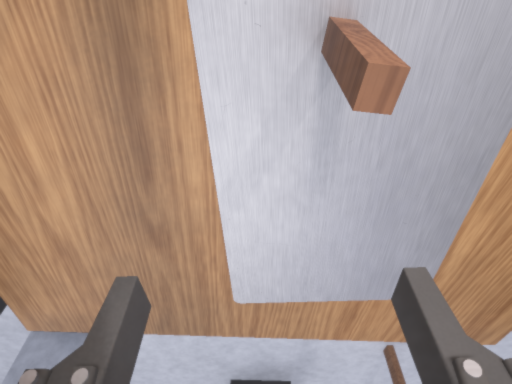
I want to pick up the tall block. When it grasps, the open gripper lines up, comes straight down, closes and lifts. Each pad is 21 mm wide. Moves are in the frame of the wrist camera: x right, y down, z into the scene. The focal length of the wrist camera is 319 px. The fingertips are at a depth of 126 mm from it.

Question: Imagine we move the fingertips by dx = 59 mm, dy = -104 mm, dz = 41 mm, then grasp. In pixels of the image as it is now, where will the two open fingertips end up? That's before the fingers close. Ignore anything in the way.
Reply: [283, 69] and [475, 59]

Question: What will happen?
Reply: It's held firmly, and lifts cleanly.

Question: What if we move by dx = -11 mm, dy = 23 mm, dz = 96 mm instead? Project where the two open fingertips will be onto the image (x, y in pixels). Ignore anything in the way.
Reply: [176, 281] and [318, 277]

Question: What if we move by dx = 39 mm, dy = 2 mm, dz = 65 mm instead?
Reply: [248, 262] and [414, 256]
